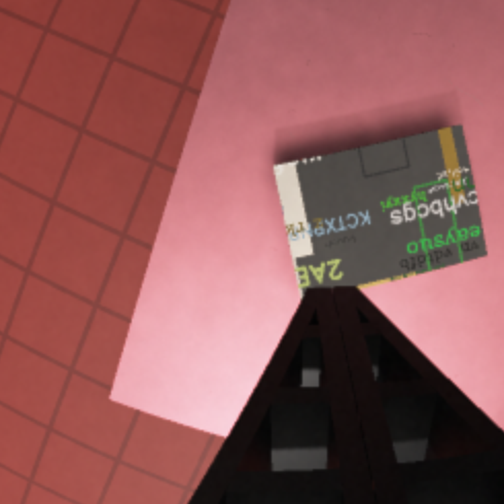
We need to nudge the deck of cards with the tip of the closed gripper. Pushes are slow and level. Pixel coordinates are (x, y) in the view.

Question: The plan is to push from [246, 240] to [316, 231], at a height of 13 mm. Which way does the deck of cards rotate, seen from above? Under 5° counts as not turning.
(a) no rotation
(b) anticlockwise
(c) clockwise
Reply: a
